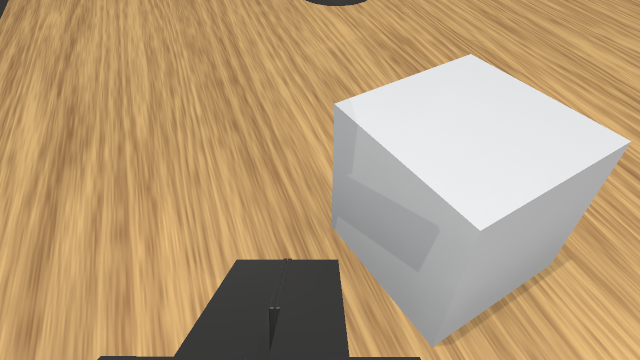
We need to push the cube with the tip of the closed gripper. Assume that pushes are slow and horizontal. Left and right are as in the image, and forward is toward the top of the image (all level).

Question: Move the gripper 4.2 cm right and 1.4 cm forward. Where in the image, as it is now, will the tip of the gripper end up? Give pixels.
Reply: [424, 257]

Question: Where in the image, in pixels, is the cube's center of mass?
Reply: [452, 191]

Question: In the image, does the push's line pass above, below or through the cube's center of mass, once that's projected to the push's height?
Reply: Below it

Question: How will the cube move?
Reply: It slides, and turns counterclockwise by about 20° (seen from above).
